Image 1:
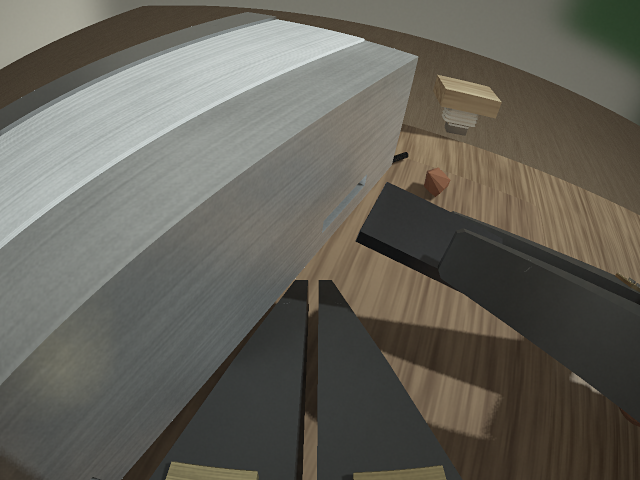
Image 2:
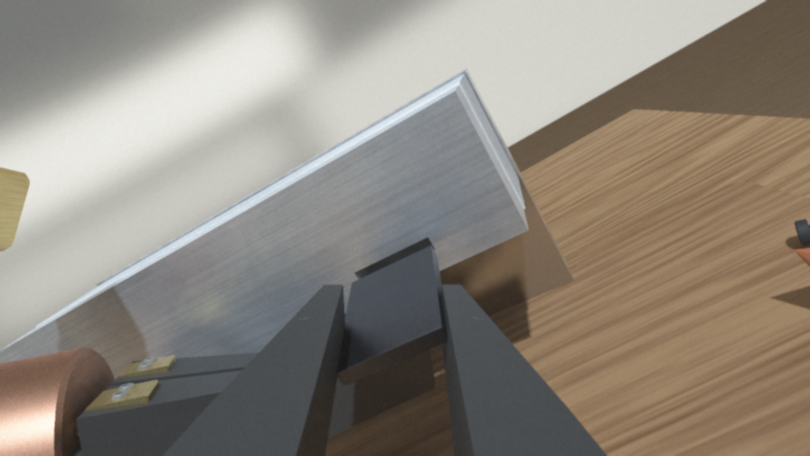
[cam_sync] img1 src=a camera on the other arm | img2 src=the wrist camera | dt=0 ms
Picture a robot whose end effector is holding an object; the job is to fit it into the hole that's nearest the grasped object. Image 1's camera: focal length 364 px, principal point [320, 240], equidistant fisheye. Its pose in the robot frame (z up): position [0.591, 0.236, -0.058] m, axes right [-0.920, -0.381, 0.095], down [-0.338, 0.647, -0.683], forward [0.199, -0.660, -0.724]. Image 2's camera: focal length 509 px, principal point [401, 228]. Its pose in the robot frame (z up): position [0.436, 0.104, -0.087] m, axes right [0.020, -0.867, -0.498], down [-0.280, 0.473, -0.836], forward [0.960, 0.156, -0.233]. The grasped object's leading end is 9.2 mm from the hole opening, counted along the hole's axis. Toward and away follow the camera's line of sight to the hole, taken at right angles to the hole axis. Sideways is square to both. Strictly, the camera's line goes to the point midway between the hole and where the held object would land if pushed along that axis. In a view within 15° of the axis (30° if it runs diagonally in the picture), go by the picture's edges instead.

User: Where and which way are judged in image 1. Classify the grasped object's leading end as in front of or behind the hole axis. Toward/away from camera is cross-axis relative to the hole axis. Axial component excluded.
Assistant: behind
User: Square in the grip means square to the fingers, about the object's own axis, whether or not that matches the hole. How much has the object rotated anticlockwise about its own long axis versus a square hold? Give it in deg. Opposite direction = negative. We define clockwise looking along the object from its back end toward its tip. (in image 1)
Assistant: +27.6
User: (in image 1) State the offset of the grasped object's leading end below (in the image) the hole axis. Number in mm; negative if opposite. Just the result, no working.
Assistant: -1.4
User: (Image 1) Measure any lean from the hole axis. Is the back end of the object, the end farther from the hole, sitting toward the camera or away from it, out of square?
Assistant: Away from it
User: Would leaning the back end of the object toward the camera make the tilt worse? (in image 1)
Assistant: No
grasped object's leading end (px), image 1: [372, 208]
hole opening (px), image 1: [346, 201]
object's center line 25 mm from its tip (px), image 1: [437, 240]
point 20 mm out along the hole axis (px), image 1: [398, 225]
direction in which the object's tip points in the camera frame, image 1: [-0.89, -0.43, 0.15]
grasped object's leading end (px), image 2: [394, 269]
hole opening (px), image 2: [393, 261]
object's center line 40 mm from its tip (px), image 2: [392, 335]
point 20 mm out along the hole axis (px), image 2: [383, 286]
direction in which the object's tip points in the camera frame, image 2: [0.00, -0.38, 0.92]
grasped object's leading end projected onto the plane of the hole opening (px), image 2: [398, 259]
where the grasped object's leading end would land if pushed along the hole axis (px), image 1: [349, 198]
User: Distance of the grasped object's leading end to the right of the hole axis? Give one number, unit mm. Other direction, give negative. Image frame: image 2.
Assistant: +1.2
